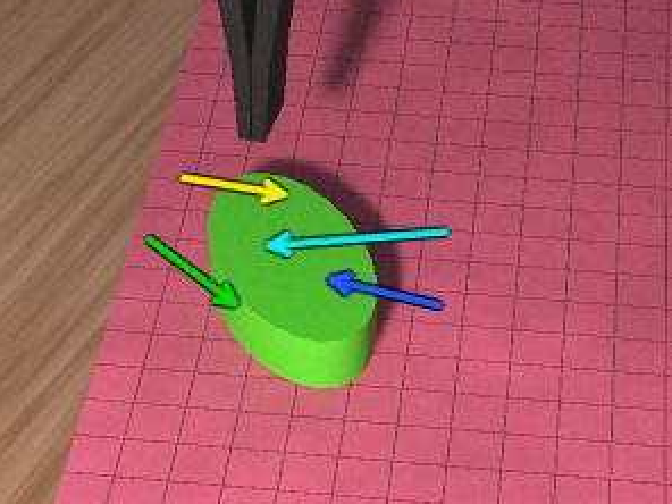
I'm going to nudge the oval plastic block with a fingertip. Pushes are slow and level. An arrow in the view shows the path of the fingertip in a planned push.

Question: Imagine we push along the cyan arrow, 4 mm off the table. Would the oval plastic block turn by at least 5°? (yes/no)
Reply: yes
